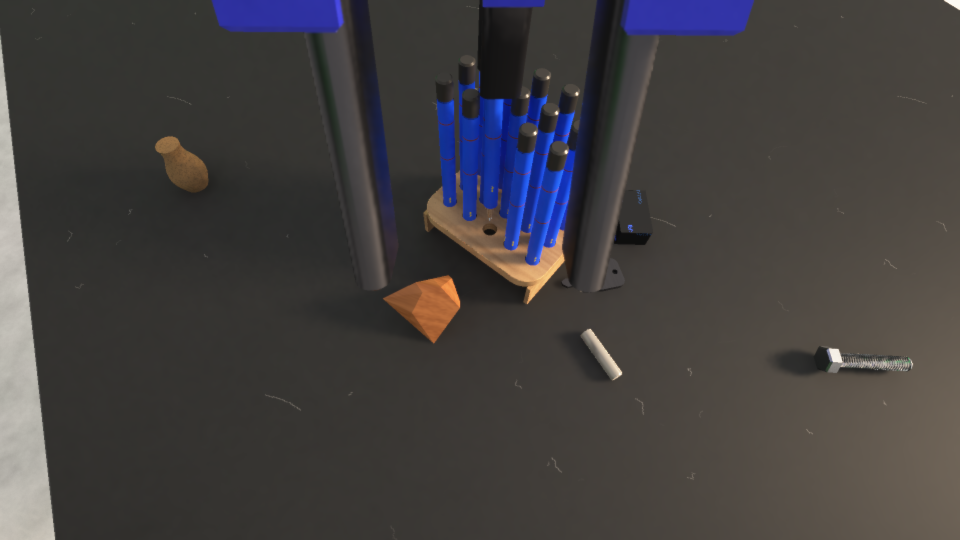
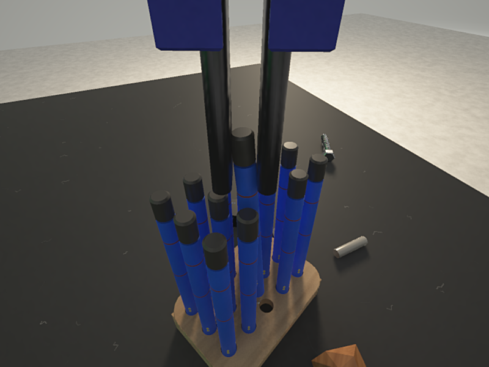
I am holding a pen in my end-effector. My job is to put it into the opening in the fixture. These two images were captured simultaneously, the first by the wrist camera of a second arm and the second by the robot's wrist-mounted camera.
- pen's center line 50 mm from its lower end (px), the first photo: [491, 169]
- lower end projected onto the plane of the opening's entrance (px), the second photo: [258, 305]
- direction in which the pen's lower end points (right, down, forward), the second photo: [0.08, 0.76, 0.65]
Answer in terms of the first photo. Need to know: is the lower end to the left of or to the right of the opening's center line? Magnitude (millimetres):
left, 0.5 mm
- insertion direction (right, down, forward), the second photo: [0.01, 0.77, 0.64]
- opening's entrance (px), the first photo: [489, 229]
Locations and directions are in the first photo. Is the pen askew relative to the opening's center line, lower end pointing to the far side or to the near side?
near side
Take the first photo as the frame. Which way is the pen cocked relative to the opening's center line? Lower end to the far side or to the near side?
near side
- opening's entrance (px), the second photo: [266, 305]
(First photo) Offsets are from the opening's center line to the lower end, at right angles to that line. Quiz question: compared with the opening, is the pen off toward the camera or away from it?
Away from it
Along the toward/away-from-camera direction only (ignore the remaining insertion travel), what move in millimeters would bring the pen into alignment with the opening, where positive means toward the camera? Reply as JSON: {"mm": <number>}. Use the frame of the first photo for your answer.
{"mm": 5.7}
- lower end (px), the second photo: [258, 303]
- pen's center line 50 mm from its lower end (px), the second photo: [254, 263]
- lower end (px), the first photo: [489, 220]
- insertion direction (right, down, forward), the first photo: [-0.03, 0.48, 0.87]
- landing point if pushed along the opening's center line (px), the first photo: [489, 222]
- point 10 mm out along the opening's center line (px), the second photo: [266, 298]
